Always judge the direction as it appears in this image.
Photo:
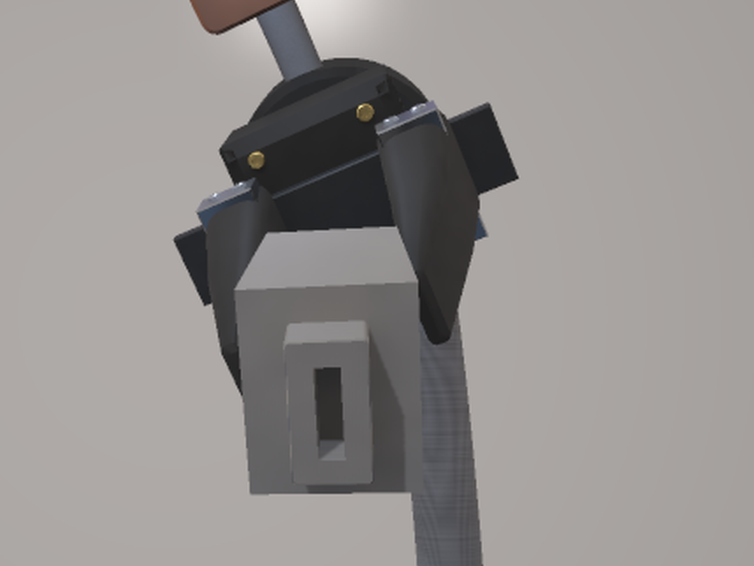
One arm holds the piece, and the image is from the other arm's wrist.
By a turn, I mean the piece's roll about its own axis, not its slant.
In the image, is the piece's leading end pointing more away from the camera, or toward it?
toward
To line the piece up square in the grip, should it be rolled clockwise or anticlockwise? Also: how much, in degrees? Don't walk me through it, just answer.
anticlockwise, 20°
